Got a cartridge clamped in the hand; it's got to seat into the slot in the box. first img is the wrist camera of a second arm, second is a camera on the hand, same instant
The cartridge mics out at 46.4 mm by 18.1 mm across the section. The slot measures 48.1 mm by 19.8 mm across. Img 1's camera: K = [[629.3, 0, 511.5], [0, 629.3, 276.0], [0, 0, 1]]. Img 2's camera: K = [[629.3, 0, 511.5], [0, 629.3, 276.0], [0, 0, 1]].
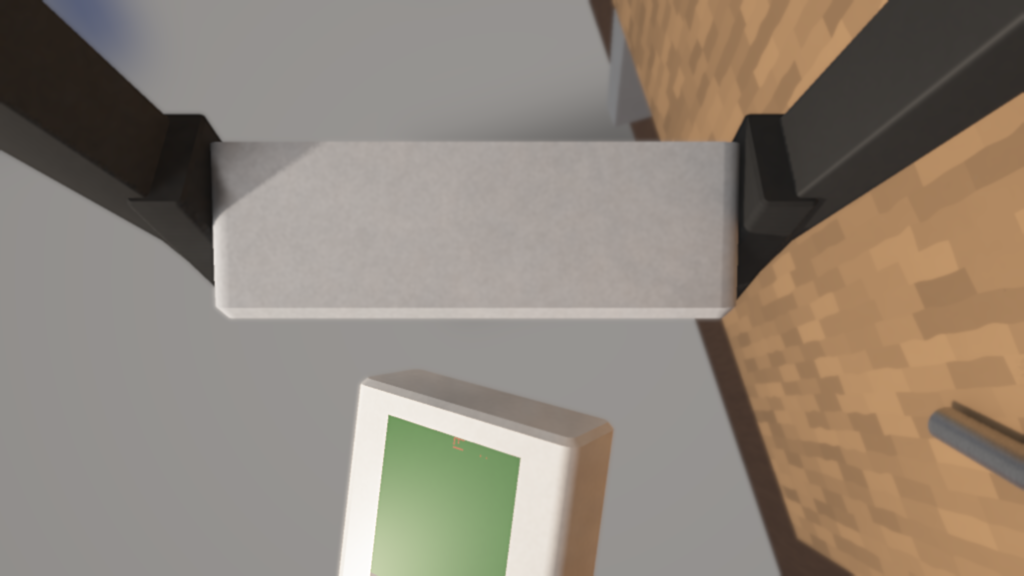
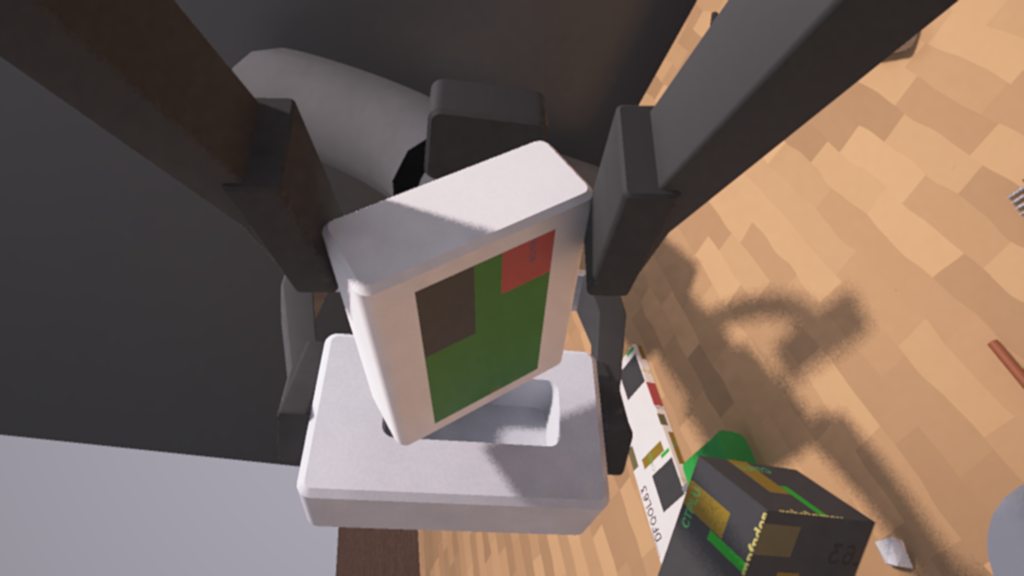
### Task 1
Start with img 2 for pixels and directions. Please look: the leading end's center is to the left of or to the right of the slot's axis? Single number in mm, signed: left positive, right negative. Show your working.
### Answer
Leading end at [469, 376], slot at [473, 407]
Gap along the axis ≈ 17.2 mm
Pushed straight in, it lands at [463, 406]
Its miss has a component of 10.6 px left
Scale that way ≈ 3.66 px/mm
Offset = 10.6 / 3.66 = 2.9 mm
Answer: 2.9
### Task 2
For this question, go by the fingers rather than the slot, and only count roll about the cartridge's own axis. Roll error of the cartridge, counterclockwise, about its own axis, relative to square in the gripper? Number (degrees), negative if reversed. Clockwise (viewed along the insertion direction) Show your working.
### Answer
Across its leading end, its midline runs from [389, 418] to [542, 338]
Square in the fingers, that would run from [381, 375] to [557, 377]
So it's rolled about 31° counterclockwise
Answer: 31
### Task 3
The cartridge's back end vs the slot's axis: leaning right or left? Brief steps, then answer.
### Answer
Leading end at [469, 376]
50 mm back along its center line: [463, 248]
If it were straight, that would be at [497, 251]
The difference has a component of 33.0 px left
At about 5.3 px/mm, that's 33.0 / 5.3 = 6.2 mm
Its back end leans asin(6.2 / 50) = 7° that way, so its leading end points right
Answer: Left
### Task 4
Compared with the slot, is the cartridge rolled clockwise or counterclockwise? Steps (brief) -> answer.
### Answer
Across its leading end, its midline runs from [389, 418] to [542, 338]
Matched to the slot, that would run from [381, 375] to [557, 377]
So it's rolled about 31° counterclockwise
Answer: Counterclockwise
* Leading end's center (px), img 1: [482, 398]
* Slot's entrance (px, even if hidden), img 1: [498, 304]
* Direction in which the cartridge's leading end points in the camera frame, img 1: [0.12, -0.99, -0.06]
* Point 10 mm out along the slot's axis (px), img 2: [477, 390]
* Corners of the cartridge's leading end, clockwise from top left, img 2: [375, 392], [526, 317], [559, 361], [403, 445]
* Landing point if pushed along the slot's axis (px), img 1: [482, 304]
